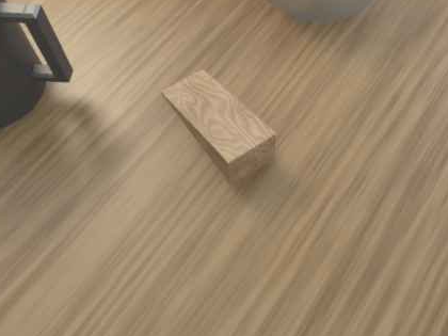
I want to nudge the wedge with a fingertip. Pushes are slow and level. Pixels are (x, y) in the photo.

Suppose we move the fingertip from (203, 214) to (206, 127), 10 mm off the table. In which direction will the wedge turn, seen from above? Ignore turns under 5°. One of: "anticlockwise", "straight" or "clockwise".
clockwise
